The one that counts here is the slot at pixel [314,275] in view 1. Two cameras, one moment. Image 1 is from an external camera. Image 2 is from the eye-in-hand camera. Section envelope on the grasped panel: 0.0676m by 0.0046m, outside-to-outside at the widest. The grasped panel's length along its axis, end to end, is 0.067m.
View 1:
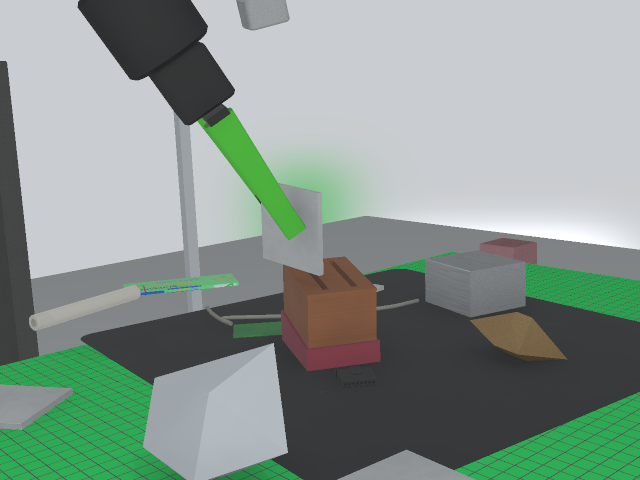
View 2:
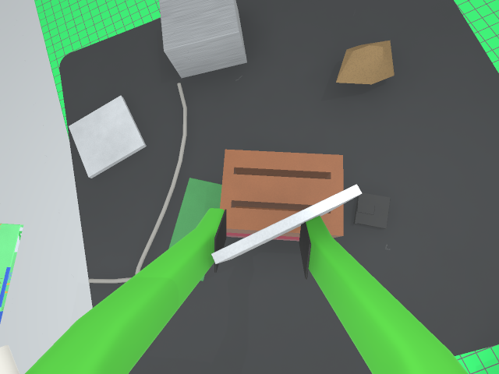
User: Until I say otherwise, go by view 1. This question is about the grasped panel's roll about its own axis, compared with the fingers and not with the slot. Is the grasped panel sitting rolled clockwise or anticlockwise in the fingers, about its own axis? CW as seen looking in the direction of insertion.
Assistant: anticlockwise
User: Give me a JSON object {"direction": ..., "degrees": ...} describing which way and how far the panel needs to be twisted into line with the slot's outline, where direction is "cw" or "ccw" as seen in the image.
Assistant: {"direction": "cw", "degrees": 29.0}
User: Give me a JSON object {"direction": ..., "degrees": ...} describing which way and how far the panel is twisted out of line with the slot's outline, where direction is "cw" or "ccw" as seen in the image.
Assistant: {"direction": "ccw", "degrees": 29.0}
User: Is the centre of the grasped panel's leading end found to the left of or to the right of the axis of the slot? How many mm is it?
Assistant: left, 18.0 mm
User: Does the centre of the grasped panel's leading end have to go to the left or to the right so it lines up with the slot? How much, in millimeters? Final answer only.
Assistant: right, 18.0 mm
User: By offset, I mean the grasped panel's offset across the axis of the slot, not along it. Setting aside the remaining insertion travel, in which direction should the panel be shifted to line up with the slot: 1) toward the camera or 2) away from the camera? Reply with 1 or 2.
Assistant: 2
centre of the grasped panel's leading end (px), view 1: [292, 266]
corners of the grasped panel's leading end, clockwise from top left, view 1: [263, 258], [267, 256], [323, 274], [319, 276]
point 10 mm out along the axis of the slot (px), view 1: [314, 264]
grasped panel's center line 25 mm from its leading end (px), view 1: [291, 237]
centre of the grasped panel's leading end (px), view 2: [278, 232]
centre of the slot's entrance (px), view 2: [280, 206]
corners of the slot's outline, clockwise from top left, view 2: [231, 200], [330, 206], [330, 213], [230, 207]
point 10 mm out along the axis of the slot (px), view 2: [281, 204]
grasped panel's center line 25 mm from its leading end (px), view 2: [281, 229]
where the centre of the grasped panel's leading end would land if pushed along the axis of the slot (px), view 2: [277, 233]
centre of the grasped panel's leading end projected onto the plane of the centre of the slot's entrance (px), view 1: [292, 277]
